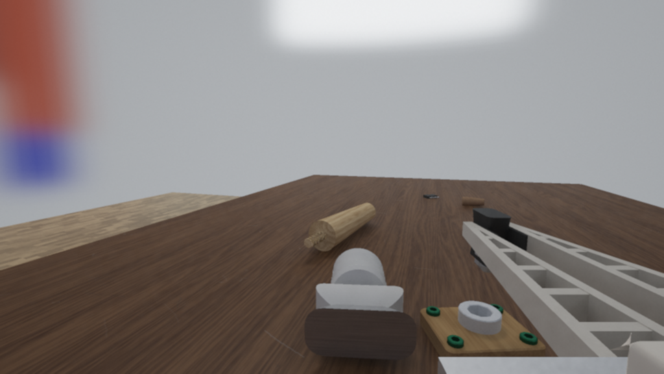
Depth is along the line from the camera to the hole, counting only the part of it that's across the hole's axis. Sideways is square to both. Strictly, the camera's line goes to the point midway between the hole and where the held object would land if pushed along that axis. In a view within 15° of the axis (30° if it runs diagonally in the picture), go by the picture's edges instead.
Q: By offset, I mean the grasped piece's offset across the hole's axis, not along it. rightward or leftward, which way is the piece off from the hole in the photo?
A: rightward
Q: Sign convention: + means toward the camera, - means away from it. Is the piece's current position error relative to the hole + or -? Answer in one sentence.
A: The error is +.
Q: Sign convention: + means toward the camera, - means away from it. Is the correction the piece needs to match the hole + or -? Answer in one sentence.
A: The correction is -.
